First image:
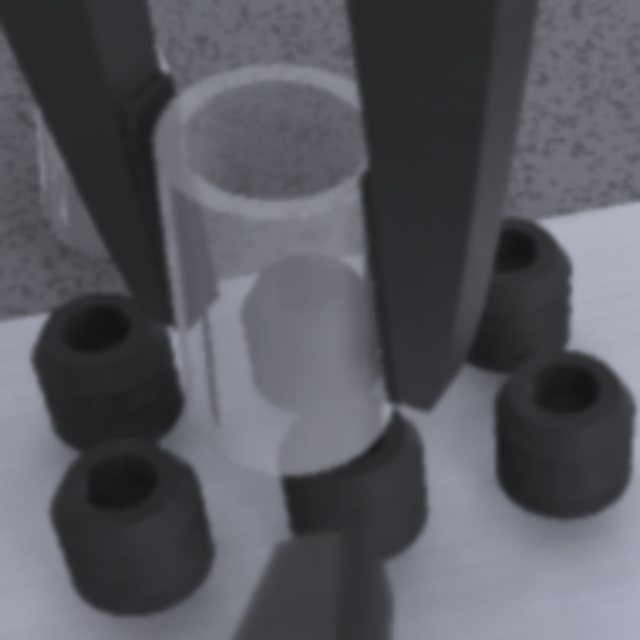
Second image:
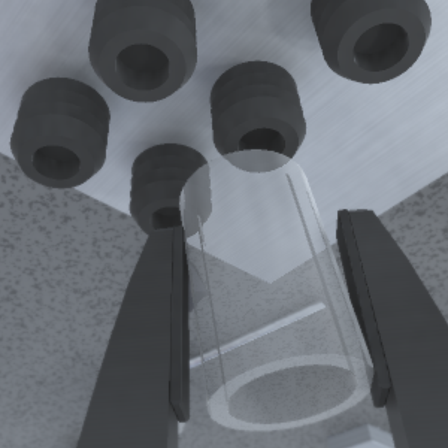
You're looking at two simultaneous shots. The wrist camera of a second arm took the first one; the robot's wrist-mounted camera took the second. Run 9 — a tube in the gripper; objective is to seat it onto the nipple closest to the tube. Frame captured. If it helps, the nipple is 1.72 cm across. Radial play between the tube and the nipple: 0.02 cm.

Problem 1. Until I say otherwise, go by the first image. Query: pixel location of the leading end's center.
(290, 398)
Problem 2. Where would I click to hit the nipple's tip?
(348, 434)
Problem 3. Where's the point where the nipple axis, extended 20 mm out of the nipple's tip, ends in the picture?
(331, 305)
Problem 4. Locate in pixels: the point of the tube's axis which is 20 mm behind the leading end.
(283, 266)
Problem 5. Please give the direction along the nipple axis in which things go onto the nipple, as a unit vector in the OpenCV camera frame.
[0.00, 0.67, 0.74]
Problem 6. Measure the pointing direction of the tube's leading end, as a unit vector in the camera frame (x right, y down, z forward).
[-0.08, 0.64, 0.76]
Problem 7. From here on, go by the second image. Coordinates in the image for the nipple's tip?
(261, 146)
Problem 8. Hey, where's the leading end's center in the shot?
(243, 196)
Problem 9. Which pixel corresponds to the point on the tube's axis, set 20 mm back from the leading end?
(266, 292)
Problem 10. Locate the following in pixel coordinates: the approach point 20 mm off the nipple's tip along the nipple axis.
(275, 233)
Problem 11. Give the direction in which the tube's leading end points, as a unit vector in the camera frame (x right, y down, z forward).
[-0.14, -0.73, 0.67]
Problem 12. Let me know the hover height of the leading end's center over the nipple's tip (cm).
0.79
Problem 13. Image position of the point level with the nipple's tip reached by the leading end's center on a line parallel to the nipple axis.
(239, 165)
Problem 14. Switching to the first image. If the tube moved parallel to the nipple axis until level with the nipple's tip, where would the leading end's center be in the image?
(298, 446)
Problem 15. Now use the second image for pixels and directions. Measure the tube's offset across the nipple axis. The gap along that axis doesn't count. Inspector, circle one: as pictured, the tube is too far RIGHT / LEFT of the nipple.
Left
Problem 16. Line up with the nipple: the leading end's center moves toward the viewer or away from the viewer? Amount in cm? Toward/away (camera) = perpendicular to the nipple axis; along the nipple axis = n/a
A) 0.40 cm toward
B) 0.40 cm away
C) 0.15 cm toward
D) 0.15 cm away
A
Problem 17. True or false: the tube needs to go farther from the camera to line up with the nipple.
False
